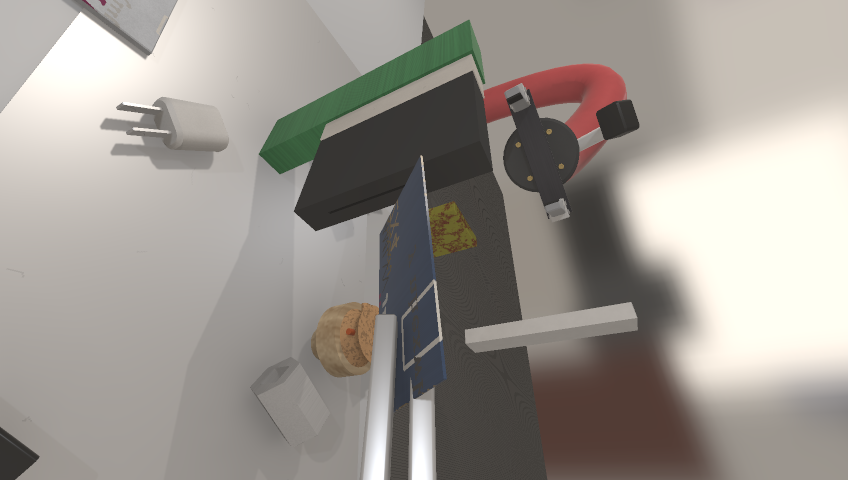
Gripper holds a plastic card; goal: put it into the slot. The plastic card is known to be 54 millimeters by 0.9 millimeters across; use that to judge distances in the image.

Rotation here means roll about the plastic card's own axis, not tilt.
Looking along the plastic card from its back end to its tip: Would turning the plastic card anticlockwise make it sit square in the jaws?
Yes
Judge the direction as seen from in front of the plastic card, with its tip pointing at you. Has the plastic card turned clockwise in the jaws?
No
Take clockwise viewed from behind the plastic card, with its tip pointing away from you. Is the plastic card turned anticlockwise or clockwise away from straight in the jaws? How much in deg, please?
Clockwise, 22.2°
